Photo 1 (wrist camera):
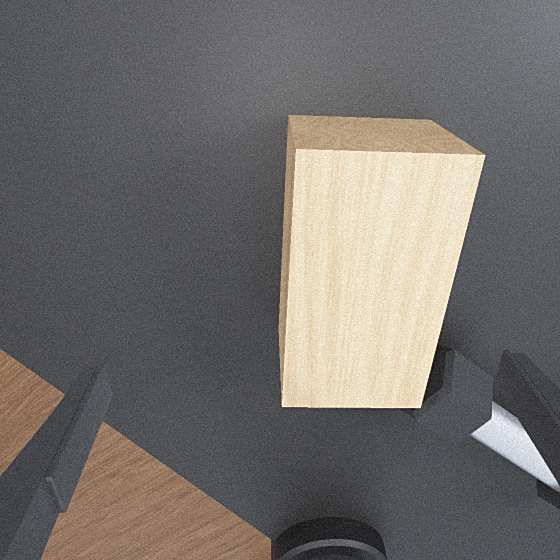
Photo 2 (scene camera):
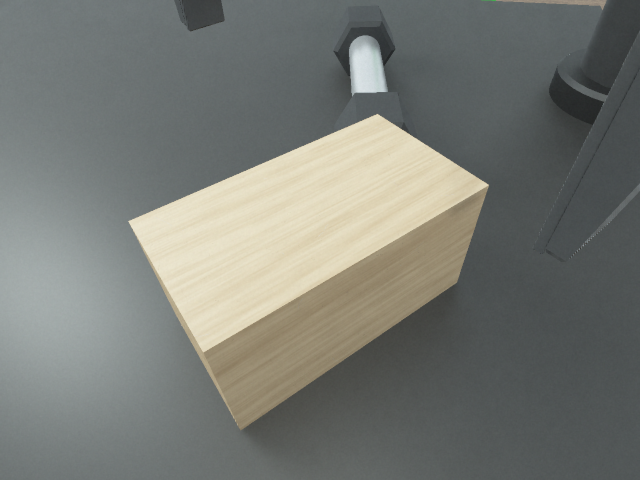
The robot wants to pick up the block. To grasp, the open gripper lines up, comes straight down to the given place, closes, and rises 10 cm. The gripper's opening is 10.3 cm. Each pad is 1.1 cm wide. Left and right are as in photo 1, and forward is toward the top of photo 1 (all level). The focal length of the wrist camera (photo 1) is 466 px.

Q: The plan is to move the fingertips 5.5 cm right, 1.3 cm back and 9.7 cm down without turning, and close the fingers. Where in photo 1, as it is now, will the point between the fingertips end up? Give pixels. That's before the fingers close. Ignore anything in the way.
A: (406, 251)

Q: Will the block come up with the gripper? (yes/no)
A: no
